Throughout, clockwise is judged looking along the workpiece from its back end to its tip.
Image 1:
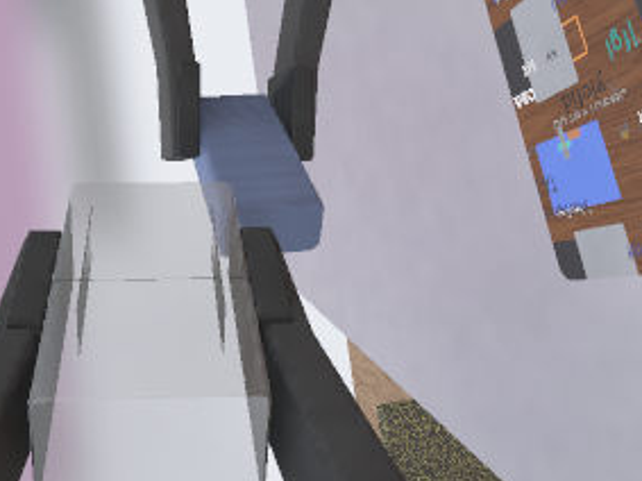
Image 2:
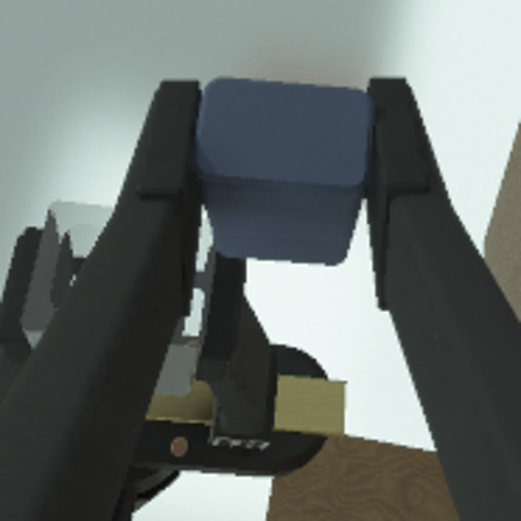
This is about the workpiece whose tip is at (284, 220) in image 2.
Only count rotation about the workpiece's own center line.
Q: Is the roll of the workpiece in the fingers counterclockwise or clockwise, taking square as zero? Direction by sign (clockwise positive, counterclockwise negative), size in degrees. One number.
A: 6
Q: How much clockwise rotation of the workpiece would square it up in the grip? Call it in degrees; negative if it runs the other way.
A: -6
